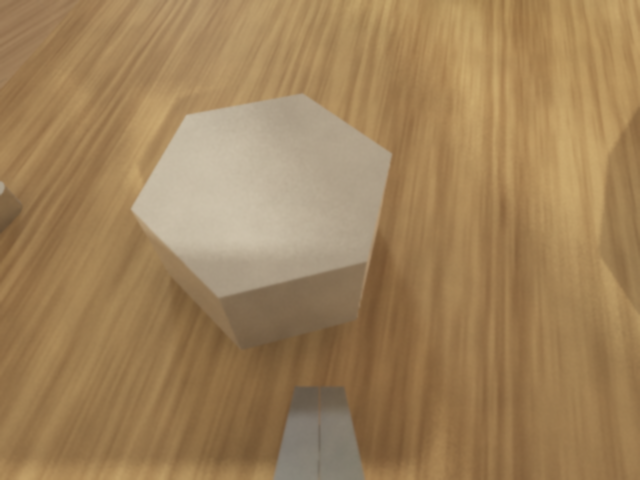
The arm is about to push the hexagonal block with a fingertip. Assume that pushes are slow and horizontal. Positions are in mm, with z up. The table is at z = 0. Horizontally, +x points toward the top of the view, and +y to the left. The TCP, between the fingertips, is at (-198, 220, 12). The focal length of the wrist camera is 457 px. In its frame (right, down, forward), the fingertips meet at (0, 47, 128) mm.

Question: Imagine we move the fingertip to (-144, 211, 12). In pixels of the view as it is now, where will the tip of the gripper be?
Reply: (345, 242)

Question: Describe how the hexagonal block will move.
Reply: It slides, and turns counterclockwise by about 30° (seen from above).

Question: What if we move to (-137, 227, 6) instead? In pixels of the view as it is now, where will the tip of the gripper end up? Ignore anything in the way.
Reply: (301, 236)

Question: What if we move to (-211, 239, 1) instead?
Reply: (252, 463)

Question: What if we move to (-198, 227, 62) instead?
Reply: (284, 346)

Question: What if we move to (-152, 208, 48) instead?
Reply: (366, 197)
